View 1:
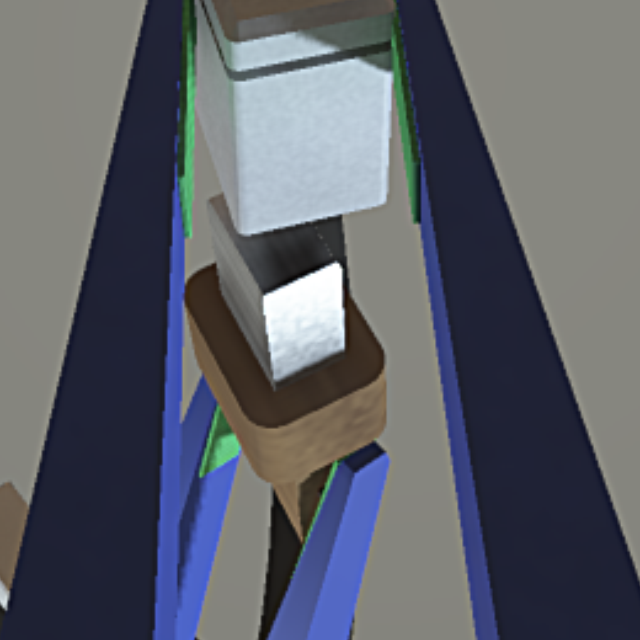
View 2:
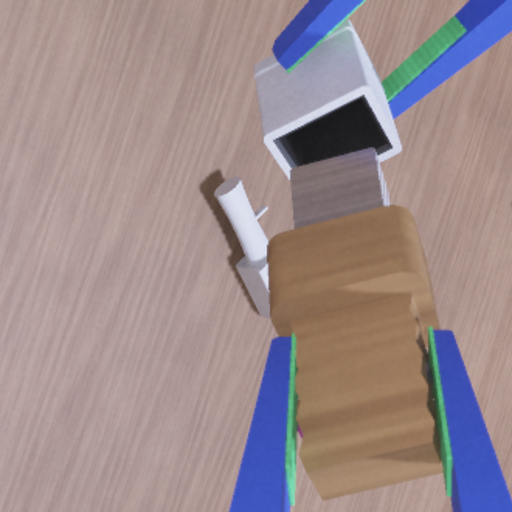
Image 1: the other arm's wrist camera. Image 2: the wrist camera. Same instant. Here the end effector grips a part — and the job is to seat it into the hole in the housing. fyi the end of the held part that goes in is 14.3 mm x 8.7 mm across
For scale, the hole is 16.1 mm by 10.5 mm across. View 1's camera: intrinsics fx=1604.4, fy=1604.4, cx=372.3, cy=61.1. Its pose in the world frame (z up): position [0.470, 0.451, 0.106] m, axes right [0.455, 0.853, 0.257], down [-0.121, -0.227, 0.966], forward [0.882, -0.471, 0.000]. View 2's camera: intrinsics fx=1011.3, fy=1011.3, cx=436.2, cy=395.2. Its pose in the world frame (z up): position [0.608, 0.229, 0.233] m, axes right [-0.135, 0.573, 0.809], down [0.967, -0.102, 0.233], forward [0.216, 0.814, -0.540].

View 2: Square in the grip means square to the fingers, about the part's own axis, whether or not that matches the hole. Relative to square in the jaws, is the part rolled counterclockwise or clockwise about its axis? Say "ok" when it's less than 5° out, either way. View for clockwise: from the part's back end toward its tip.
counterclockwise
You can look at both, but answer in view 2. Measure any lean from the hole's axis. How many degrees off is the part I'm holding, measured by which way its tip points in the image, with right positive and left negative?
4°
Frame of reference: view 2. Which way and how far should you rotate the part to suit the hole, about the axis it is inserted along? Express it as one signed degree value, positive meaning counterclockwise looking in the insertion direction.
+10°
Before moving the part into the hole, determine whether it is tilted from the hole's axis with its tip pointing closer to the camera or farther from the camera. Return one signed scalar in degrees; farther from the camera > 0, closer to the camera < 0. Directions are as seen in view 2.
-5
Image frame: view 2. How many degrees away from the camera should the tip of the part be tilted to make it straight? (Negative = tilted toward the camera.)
5°
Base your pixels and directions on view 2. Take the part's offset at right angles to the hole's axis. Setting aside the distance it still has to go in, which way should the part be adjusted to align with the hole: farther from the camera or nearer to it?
Farther
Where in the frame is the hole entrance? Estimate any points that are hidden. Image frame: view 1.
(286,144)
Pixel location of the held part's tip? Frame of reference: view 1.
(271,230)
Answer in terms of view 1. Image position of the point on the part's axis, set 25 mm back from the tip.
(285,350)
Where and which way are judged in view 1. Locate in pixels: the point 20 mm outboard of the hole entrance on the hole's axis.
(288,270)
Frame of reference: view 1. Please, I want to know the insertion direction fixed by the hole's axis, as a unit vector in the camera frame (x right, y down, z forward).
[0.02, -0.72, -0.69]
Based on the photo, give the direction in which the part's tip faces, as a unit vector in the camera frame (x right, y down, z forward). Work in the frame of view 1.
[-0.02, -0.64, -0.77]
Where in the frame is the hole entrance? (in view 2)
(334,144)
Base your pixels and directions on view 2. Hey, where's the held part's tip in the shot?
(339,177)
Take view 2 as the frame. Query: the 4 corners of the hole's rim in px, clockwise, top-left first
(279,141), (361,100), (387,146), (307,185)
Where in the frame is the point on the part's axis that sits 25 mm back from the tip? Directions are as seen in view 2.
(352,285)
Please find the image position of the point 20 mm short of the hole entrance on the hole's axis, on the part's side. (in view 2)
(349,211)
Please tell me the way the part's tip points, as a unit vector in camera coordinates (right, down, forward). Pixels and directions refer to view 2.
[-0.14, -0.78, 0.61]
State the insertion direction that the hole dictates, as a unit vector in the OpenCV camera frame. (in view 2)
[-0.20, -0.71, 0.68]
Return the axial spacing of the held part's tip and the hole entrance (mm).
12.6
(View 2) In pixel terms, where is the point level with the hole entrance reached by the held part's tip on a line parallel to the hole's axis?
(329,136)
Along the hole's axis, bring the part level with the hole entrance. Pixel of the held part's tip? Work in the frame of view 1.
(268,148)
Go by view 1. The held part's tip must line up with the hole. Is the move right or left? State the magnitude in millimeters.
1.7 mm right
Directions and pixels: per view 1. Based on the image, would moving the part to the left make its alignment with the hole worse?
Yes
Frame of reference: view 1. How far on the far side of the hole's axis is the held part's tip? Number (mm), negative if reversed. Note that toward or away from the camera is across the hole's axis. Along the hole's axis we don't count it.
-0.5
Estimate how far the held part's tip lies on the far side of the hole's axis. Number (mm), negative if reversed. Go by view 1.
-0.5
